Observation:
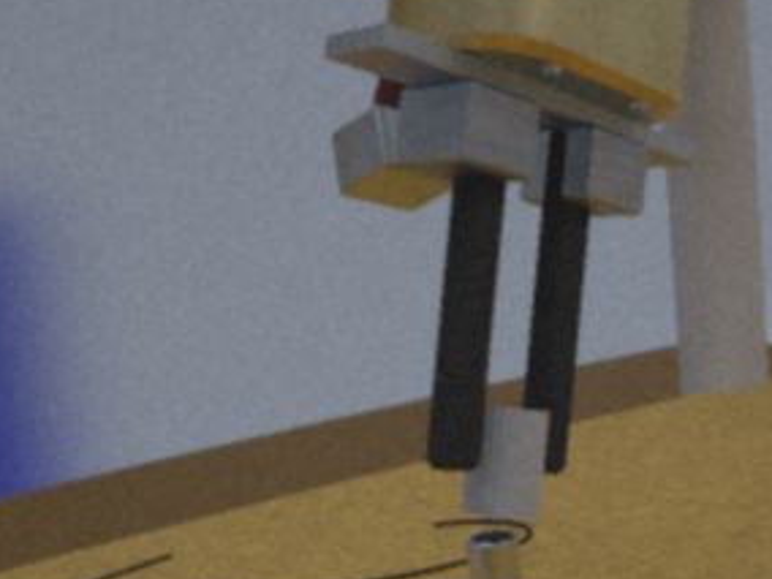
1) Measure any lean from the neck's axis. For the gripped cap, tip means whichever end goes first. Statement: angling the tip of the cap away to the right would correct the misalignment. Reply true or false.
true

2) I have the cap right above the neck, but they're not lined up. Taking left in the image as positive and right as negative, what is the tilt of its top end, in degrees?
-11°

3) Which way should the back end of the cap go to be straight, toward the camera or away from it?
Toward the camera, by 11°.

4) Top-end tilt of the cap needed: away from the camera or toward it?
The top end needs tilting 11° toward the camera.

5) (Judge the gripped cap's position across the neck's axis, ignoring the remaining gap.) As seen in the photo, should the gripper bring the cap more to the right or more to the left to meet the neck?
It should bring it more to the left.

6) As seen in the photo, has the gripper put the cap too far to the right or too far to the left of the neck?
It has put it too far to the right.

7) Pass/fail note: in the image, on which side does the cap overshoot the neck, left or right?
Right
